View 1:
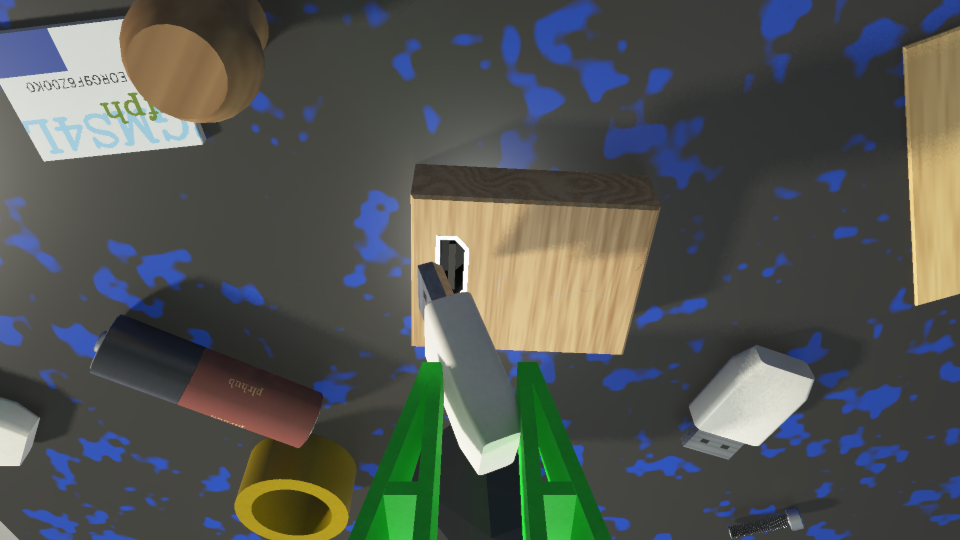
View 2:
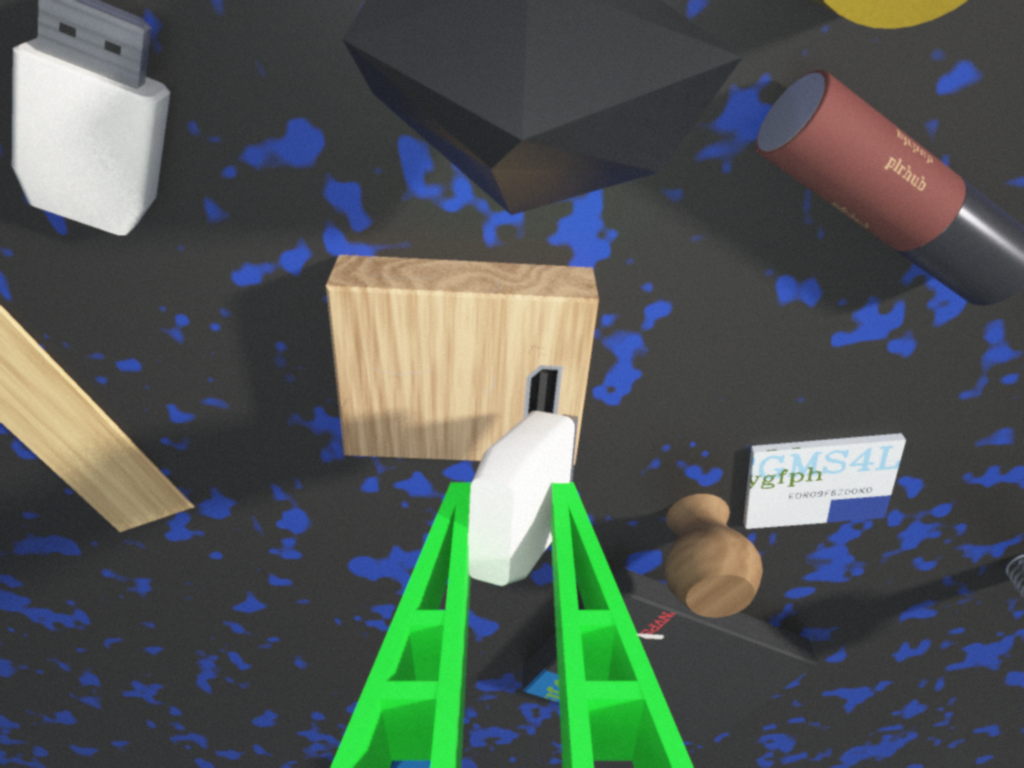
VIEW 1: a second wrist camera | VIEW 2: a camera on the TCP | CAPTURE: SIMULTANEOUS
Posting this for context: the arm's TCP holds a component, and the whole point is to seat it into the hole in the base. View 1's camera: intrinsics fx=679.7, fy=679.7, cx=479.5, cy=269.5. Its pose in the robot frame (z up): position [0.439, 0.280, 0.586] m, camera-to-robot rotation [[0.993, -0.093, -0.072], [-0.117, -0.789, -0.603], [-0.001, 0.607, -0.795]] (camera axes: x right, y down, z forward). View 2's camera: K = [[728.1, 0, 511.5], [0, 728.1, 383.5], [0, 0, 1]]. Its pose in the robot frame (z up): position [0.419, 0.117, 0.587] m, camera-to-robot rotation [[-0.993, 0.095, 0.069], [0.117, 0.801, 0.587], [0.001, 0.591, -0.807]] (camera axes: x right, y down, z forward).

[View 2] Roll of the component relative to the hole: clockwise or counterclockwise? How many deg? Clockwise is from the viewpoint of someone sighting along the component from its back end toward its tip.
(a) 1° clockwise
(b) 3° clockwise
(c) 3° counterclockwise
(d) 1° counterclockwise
c
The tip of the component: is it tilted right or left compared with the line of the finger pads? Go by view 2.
Right
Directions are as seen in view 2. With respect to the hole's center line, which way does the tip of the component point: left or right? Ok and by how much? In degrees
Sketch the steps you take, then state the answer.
Tip at (563, 450)
30 mm back along its center line: (500, 520)
If it were straight, that would be at (575, 586)
The difference has a component of 68.8 px left
At about 6.9 px/mm, that's 68.8 / 6.9 = 10.0 mm
Its back end leans asin(10.0 / 30) = 19° that way, so its tip points right
Answer: 19° right
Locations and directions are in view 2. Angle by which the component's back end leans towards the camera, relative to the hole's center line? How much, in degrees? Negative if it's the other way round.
22
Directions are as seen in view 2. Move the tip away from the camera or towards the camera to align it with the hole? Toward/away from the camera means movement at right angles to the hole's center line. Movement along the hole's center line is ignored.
Towards
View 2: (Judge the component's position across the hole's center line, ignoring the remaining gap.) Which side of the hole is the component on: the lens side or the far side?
the far side
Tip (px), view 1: (429, 282)
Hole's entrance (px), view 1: (451, 269)
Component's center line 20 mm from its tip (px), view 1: (468, 378)
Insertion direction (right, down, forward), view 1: [0.00, -0.61, 0.79]
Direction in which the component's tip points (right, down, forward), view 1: [-0.36, -0.79, 0.50]
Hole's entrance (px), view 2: (541, 400)
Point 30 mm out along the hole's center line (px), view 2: (548, 518)
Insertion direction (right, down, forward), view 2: [0.00, -0.59, 0.81]
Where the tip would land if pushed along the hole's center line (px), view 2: (560, 417)
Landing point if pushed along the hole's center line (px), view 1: (432, 252)
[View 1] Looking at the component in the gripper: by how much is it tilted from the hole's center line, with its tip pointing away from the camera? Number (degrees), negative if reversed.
-18
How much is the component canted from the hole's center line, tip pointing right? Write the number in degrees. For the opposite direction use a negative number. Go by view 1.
-23
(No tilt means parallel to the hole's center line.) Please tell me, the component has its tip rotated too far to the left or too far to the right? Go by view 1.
Too far to the left.
